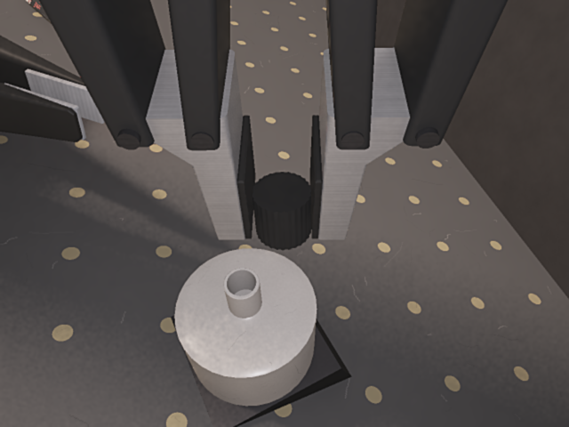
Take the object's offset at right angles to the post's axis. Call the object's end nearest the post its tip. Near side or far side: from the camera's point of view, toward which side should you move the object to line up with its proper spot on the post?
Near side

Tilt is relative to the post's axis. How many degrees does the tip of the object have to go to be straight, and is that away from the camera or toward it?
6°, away from the camera

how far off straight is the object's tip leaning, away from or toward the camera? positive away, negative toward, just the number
-6°

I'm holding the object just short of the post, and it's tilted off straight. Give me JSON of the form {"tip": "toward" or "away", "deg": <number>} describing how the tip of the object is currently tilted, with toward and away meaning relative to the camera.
{"tip": "toward", "deg": 6}

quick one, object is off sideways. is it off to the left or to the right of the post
to the right

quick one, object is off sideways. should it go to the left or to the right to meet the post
to the left
